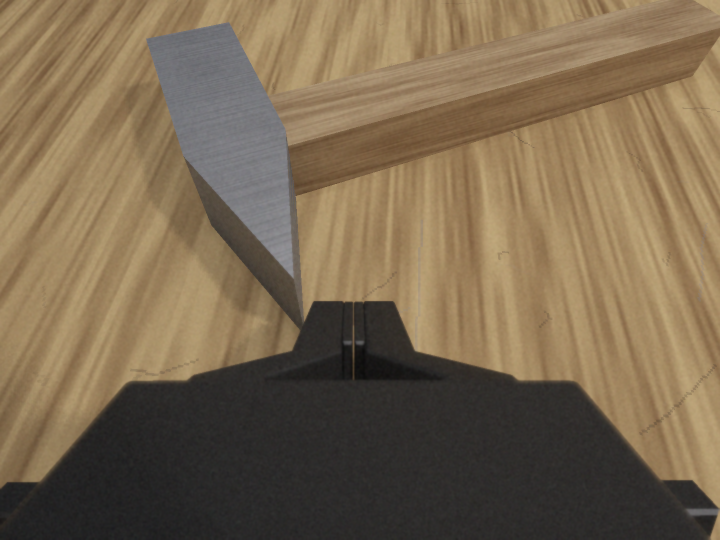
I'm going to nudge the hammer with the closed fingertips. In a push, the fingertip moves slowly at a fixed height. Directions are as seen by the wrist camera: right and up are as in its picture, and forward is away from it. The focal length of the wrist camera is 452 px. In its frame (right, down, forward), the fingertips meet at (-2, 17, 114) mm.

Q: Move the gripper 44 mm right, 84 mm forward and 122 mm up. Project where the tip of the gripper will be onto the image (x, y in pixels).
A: (456, 30)

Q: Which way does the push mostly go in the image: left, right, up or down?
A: up

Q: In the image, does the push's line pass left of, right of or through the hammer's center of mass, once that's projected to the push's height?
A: Right of it

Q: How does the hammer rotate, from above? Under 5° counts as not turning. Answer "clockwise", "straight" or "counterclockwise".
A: counterclockwise
